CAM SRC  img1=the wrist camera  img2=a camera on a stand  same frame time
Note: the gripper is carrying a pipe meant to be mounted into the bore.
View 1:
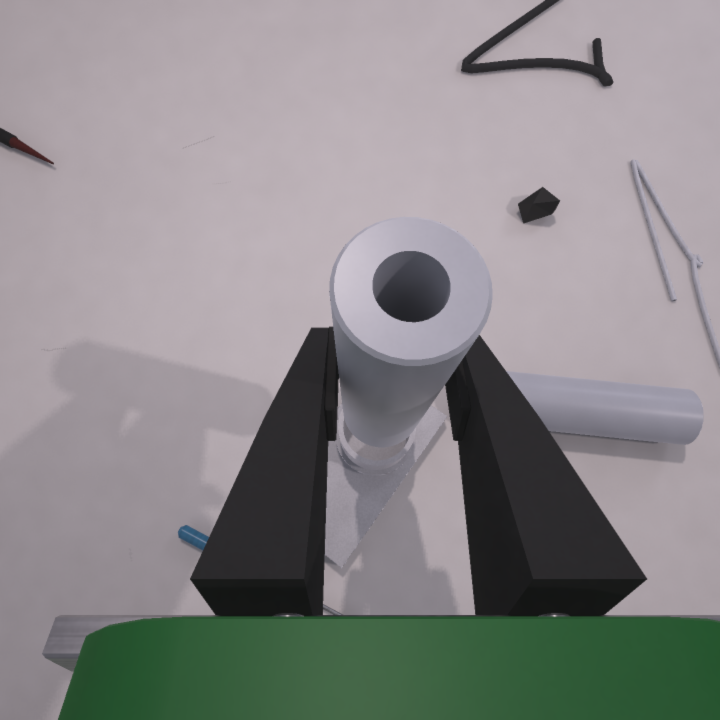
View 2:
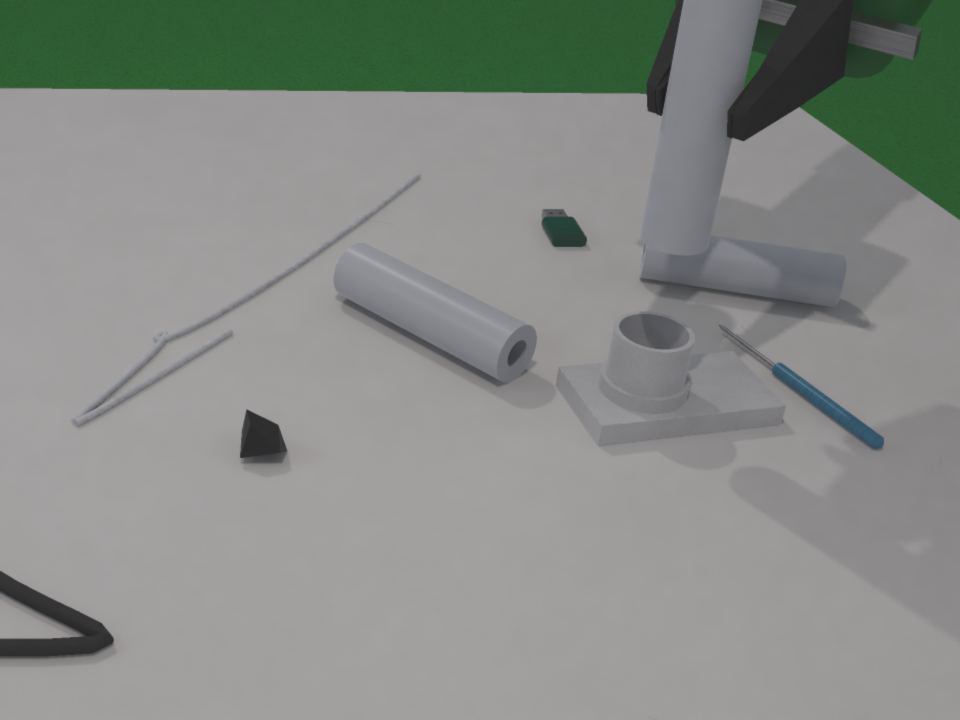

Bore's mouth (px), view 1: (376, 426)
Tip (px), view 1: (381, 408)
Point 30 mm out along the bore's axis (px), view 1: (379, 412)
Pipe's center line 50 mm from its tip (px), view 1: (391, 368)
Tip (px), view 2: (674, 240)
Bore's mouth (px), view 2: (654, 331)
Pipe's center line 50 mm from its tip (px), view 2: (699, 115)
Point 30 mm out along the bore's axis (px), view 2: (668, 264)
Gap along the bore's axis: 40.1 mm
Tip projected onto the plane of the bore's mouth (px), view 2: (655, 330)
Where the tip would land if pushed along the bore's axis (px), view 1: (377, 428)
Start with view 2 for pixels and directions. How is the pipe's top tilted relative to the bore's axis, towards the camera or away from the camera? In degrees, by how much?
0°
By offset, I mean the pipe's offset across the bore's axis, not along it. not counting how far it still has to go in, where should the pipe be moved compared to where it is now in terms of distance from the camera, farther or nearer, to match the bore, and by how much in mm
nearer, 0.8 mm
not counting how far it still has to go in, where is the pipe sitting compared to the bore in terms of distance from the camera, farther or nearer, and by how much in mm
farther, 0.8 mm
